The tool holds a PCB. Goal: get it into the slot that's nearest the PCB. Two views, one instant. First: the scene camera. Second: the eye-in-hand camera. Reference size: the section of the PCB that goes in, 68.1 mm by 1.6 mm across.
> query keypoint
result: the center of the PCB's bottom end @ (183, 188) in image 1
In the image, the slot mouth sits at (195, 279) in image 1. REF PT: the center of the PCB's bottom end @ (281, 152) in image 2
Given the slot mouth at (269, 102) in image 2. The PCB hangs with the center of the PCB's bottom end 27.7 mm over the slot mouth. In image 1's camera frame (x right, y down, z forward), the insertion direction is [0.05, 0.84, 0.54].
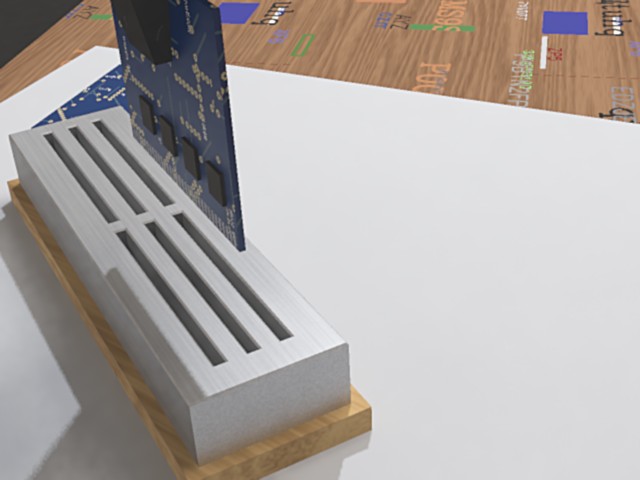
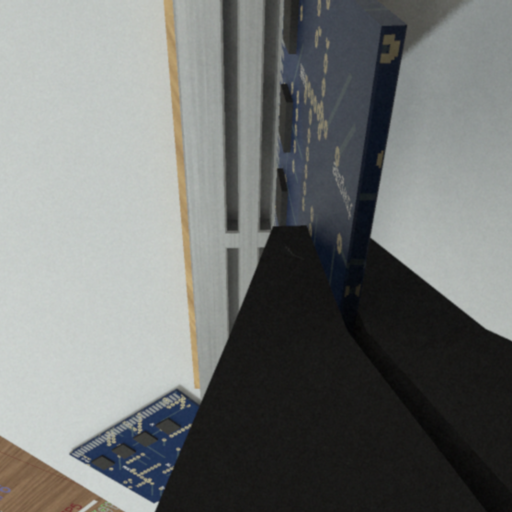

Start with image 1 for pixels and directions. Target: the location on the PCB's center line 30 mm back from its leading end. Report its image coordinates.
(167, 75)
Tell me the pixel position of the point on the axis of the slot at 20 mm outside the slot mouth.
(186, 214)
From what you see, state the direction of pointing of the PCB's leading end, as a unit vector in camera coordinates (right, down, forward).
[0.05, 0.84, 0.54]
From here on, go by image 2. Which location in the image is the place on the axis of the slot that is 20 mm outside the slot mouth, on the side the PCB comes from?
(277, 138)
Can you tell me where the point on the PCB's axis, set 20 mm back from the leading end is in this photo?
(294, 207)
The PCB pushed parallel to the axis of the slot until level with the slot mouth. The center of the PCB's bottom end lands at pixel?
(269, 99)
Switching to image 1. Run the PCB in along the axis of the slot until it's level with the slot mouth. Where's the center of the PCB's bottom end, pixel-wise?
(196, 280)
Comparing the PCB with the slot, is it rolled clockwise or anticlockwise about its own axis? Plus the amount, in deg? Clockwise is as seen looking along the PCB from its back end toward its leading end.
0°
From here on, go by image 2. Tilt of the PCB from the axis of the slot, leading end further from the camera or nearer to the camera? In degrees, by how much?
0°
